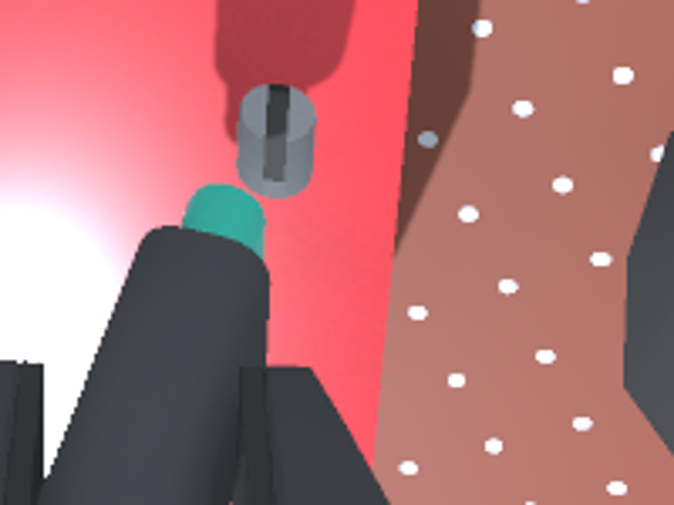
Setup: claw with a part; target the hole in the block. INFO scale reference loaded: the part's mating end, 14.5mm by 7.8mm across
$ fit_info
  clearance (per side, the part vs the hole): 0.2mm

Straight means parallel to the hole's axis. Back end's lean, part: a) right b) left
b
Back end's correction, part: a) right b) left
a
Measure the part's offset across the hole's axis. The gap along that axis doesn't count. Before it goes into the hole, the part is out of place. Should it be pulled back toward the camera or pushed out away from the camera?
Pulled back
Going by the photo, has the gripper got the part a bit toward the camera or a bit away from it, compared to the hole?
A bit away from the camera, 5.2 mm.
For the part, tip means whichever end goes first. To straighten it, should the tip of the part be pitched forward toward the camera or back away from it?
The tip should be pitched back away from the camera.
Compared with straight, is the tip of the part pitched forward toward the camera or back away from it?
The tip is pitched forward toward the camera.
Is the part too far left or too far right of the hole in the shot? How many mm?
Left, 4.1 mm
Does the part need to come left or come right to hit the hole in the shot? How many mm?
Right, 4.1 mm
